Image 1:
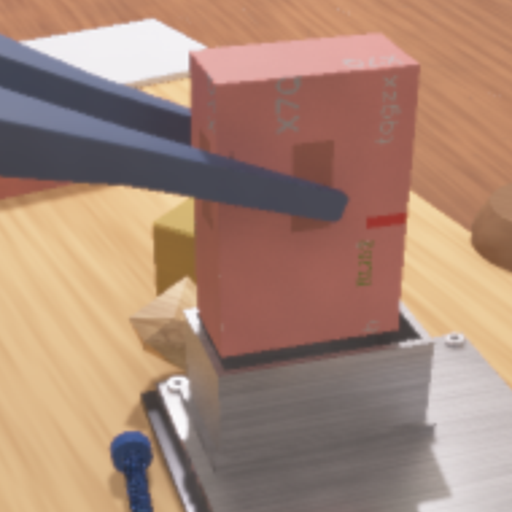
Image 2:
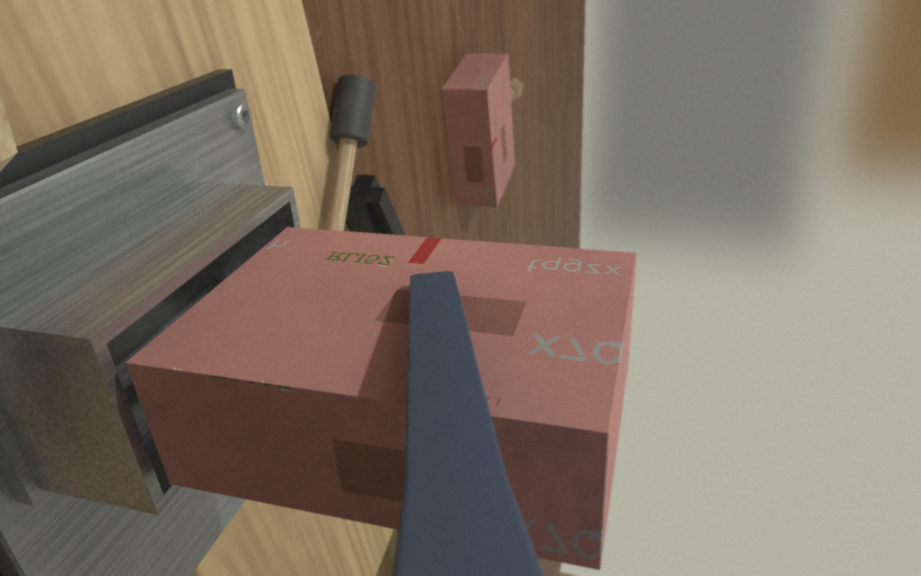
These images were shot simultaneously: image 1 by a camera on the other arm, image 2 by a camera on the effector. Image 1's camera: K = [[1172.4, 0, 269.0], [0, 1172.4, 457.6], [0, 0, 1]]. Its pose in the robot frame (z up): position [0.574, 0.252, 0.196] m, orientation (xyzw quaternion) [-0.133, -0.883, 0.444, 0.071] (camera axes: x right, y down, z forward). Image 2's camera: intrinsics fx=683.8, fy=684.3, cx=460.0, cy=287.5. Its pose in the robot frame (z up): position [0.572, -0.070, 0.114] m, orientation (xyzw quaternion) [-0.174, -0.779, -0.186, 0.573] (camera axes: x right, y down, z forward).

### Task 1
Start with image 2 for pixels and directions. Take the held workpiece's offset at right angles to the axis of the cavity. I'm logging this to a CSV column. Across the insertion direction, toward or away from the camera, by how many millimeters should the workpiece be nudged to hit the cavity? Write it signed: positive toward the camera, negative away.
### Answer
-2.4
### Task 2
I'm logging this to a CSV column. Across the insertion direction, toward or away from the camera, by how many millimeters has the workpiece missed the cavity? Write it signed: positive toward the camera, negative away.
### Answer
2.4
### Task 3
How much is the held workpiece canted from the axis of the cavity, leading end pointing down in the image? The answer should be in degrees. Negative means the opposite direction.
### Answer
0
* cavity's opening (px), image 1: [307, 325]
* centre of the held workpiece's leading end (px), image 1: [296, 321]
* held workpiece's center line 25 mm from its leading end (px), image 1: [298, 234]
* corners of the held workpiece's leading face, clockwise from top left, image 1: [197, 312], [364, 287], [398, 330], [221, 357]
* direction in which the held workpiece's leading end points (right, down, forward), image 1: [-0.01, 0.80, 0.60]
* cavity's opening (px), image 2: [233, 331]
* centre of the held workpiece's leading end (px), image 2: [234, 341]
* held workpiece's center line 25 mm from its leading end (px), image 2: [359, 357]
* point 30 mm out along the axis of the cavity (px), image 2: [382, 349]
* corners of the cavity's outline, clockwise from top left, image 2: [106, 343], [289, 201], [313, 323], [163, 495]
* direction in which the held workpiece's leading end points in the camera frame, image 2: [-0.96, -0.09, 0.27]
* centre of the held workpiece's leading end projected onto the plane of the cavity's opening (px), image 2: [224, 340]
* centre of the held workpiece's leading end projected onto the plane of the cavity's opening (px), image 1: [296, 327]
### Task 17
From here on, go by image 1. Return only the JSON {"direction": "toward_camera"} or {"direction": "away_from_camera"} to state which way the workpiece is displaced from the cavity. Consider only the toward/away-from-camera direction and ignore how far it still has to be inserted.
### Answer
{"direction": "toward_camera"}
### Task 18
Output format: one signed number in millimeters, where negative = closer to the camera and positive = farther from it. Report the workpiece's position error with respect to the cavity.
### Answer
-1.0
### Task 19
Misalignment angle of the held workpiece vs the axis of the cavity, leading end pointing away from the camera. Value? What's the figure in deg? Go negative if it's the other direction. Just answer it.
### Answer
0
